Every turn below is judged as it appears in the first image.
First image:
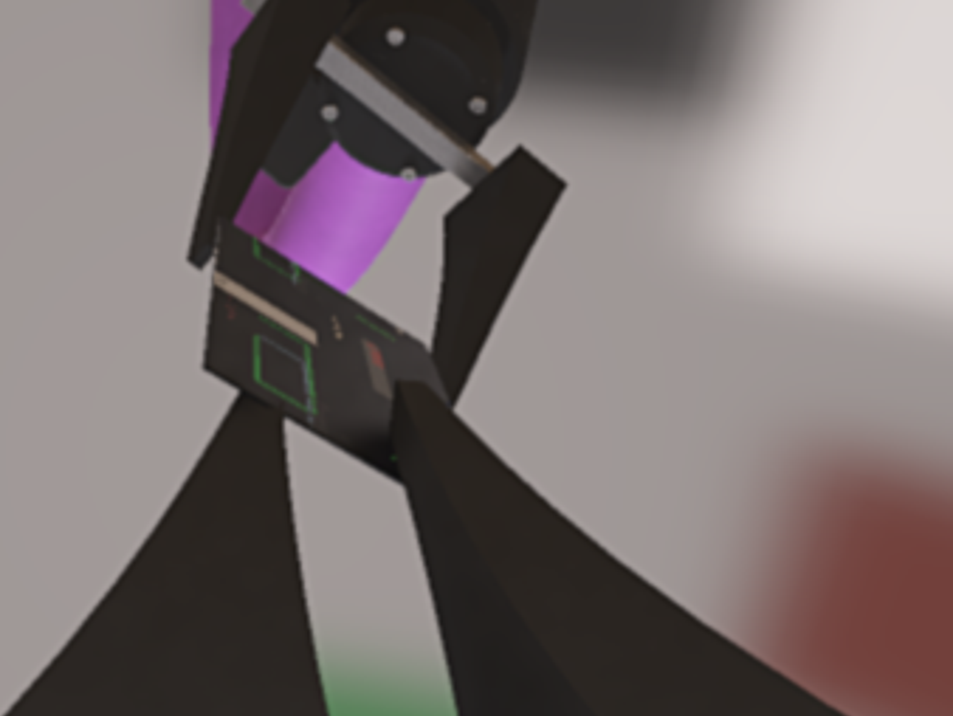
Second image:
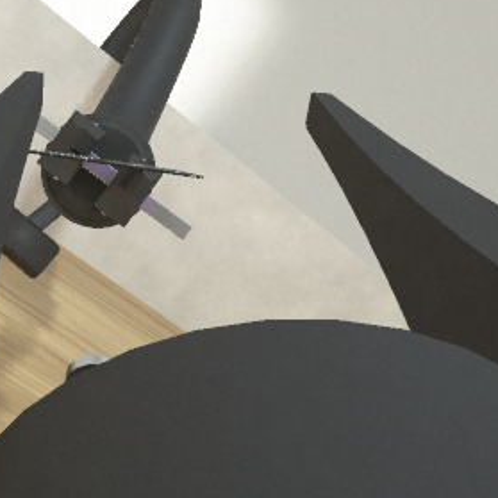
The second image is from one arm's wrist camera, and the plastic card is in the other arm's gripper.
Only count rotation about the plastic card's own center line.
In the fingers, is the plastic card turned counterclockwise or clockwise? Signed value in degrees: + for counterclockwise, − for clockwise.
-28
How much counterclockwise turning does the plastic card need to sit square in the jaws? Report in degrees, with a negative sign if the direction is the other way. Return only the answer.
28
